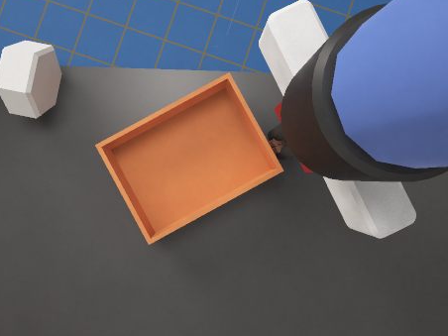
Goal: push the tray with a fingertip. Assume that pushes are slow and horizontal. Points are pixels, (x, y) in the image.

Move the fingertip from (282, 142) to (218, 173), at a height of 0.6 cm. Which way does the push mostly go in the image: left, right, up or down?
left

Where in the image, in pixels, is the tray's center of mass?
(190, 159)

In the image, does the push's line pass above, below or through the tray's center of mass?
Below it

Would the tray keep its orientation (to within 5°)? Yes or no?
No
